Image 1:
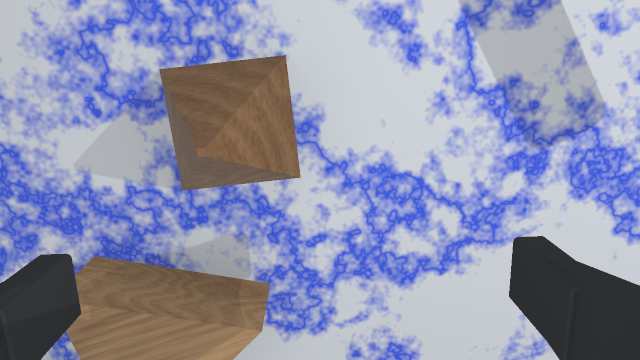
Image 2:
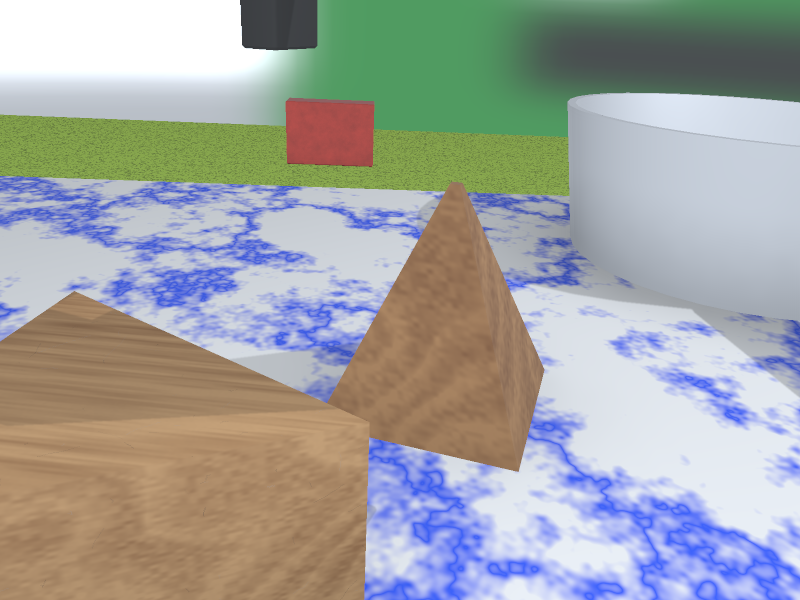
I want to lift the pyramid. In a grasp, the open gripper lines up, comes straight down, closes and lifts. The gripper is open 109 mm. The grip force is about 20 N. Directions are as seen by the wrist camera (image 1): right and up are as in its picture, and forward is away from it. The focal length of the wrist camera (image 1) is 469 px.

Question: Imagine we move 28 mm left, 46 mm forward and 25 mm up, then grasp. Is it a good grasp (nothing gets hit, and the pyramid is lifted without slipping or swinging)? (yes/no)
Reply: yes

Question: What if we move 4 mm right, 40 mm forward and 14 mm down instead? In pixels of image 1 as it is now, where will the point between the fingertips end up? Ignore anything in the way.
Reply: (313, 292)

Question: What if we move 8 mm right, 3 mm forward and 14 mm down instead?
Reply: (328, 328)

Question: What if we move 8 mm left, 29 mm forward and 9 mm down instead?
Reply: (276, 286)

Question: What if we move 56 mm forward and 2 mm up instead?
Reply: (303, 238)

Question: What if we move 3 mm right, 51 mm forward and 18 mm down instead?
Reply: (312, 295)

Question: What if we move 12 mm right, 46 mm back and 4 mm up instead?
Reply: (360, 312)
